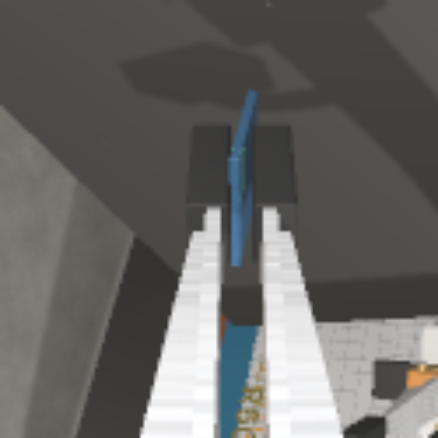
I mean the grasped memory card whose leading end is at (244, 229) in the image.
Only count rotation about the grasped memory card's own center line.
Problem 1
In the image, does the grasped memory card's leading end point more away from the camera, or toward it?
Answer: away
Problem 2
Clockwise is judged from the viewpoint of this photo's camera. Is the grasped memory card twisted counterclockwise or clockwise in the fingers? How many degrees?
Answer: clockwise, 10°
